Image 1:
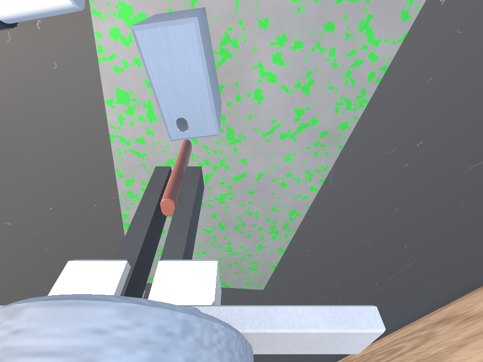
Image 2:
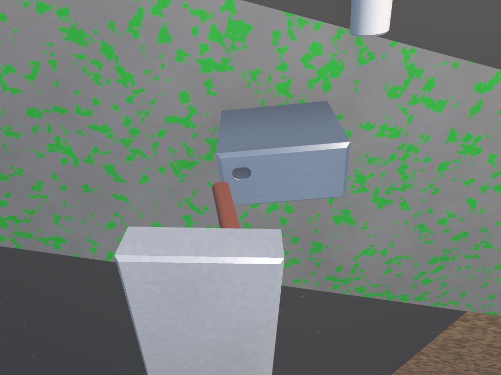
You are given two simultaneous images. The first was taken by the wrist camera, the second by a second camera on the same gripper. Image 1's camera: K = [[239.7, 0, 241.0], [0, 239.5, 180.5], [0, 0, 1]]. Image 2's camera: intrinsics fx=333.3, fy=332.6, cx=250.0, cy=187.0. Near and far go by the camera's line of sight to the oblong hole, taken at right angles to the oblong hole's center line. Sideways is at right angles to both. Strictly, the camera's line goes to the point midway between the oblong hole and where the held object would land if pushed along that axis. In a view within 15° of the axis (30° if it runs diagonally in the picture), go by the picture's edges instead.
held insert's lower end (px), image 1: (187, 145)
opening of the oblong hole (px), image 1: (182, 125)
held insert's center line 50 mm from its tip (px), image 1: (174, 187)
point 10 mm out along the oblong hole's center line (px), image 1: (179, 133)
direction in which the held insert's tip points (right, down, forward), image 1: [-0.09, -0.48, 0.87]
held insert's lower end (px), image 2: (220, 186)
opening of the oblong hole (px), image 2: (241, 173)
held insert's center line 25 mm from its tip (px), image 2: (229, 223)
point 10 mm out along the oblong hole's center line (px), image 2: (241, 185)
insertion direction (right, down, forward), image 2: [-0.02, -0.58, 0.82]
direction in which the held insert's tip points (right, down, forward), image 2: [-0.21, -0.61, 0.76]
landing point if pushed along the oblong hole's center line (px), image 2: (221, 177)
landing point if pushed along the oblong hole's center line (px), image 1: (188, 139)
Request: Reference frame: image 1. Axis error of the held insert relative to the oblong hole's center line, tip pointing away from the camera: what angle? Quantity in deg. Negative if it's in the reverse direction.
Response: 12
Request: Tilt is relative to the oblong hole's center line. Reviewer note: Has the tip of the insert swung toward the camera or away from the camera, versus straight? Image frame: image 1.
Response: The tip has swung 12° away from the camera.
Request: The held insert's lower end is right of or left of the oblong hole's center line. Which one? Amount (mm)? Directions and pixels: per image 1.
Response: right, 6.0 mm
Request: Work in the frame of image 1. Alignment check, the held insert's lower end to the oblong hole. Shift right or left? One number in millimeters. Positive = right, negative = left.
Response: -6.0
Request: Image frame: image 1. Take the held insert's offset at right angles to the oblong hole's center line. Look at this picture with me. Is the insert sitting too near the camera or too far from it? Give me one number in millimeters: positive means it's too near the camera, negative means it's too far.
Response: -8.2 mm
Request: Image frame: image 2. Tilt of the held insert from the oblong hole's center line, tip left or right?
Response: left
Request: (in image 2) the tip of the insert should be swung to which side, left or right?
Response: right
